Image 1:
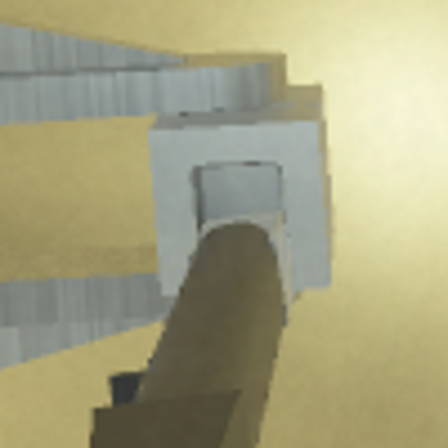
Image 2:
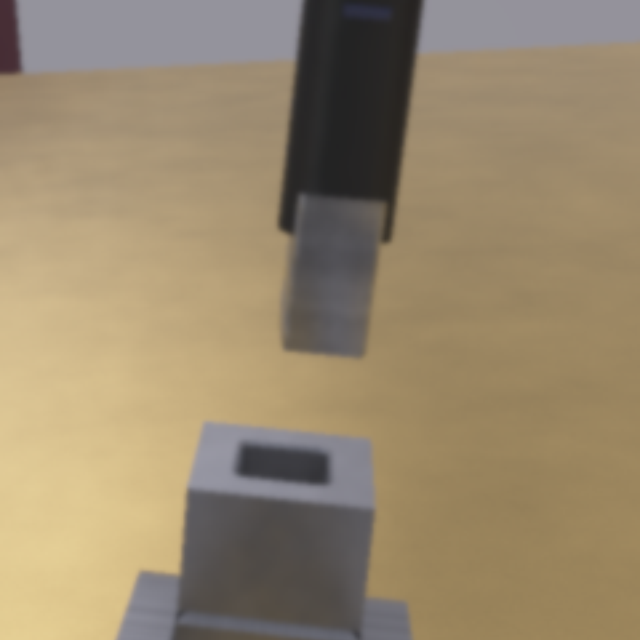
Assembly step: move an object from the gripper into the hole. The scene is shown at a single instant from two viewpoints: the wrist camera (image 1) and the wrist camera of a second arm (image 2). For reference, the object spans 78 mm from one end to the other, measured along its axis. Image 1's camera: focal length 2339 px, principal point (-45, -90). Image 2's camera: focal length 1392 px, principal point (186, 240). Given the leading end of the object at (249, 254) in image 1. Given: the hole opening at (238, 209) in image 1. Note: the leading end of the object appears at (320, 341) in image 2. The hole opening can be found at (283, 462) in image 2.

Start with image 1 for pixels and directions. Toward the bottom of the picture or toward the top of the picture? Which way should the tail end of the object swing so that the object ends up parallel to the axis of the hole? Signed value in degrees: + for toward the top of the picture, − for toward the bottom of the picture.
1.3
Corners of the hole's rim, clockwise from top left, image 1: (191, 169), (278, 164), (285, 249), (198, 254)
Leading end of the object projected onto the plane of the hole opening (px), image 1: (255, 231)
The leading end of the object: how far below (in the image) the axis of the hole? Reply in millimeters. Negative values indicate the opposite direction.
2
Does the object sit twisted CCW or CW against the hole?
It sits twisted 5.0° CCW.
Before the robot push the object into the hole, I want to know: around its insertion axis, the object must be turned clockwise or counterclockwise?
Clockwise
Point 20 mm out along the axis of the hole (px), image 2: (310, 185)
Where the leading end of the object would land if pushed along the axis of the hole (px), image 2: (309, 458)
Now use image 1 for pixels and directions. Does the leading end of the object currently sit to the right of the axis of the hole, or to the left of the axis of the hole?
Right
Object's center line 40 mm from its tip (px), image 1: (200, 412)
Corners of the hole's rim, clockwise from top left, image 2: (241, 440), (329, 449), (329, 485), (235, 475)
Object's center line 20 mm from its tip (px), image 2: (356, 57)
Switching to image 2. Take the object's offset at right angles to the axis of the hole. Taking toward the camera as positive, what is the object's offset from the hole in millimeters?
-1 mm
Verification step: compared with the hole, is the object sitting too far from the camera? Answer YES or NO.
YES
